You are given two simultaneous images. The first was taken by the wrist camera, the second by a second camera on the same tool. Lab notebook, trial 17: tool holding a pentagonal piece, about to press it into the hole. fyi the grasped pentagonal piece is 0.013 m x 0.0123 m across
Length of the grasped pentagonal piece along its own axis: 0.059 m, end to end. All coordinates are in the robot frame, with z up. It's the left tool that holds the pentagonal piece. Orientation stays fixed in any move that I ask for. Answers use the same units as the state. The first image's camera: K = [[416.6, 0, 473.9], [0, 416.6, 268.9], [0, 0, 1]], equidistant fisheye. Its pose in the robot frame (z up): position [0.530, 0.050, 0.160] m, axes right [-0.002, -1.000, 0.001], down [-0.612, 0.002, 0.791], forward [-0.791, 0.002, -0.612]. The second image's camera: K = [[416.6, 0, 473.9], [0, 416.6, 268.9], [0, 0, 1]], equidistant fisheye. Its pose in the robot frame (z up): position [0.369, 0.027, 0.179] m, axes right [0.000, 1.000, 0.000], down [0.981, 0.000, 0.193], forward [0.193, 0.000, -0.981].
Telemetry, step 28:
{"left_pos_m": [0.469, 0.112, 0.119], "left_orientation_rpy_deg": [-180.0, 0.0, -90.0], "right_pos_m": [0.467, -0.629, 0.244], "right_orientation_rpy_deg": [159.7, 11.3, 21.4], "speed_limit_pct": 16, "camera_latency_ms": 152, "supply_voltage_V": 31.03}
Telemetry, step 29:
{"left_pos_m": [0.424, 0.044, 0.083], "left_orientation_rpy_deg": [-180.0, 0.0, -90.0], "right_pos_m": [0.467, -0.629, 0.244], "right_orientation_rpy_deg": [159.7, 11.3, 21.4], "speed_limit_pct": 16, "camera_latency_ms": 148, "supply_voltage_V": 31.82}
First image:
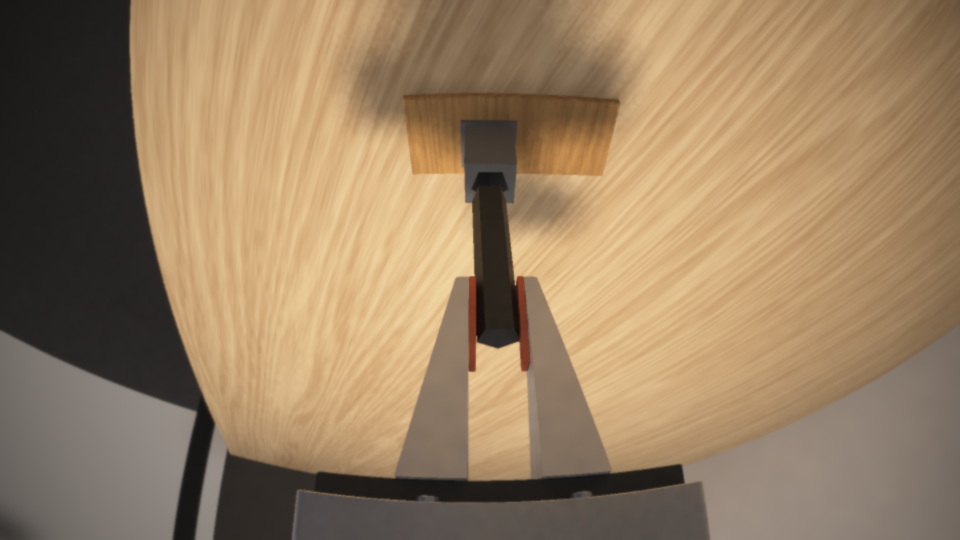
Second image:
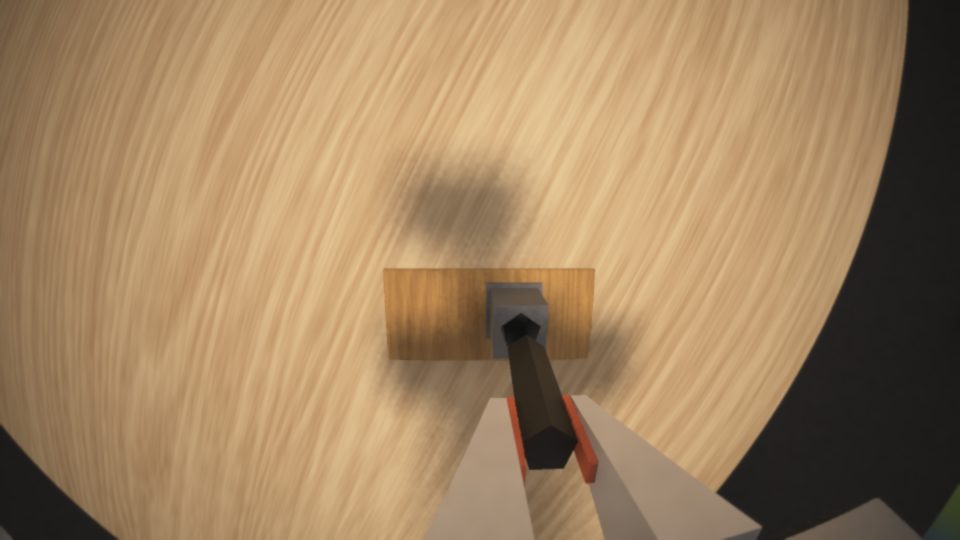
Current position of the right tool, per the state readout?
[0.467, -0.629, 0.244]
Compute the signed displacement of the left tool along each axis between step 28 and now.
[-0.045, -0.068, -0.036]
